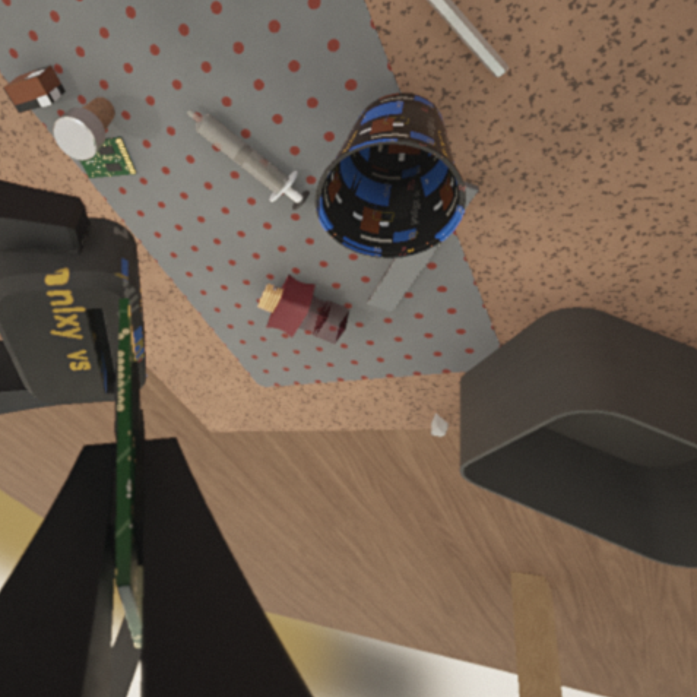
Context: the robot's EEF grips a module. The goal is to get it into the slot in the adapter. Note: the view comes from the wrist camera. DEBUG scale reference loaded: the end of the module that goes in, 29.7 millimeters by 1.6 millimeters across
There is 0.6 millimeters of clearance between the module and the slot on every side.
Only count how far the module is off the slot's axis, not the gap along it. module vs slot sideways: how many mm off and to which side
5 mm, right
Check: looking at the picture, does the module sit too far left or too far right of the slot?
Too far right
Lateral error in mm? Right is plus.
5 mm
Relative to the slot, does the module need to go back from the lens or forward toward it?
Back from the lens, 6 mm.
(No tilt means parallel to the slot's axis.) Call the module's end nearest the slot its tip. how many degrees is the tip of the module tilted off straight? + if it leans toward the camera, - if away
-6°
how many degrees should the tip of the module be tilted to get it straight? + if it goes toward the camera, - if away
+6°
